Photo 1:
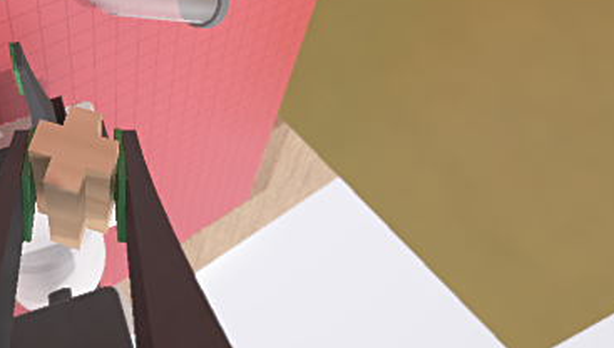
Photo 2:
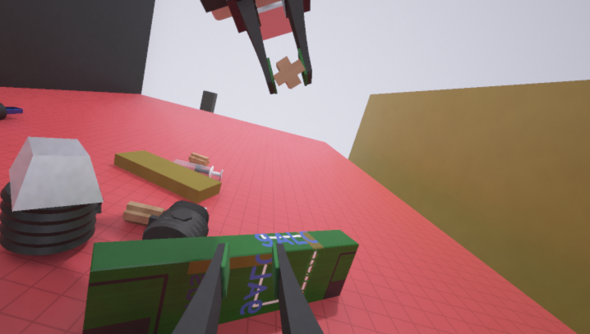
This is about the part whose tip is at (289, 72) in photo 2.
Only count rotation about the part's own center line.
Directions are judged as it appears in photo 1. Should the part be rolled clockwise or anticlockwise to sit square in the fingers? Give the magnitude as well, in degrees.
anticlockwise, 17°
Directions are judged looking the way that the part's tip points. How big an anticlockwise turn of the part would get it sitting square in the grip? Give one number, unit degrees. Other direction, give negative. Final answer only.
17
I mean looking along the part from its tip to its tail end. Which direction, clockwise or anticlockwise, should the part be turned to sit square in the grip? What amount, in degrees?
clockwise, 17°
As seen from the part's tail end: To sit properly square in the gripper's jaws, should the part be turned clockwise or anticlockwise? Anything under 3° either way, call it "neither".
anticlockwise
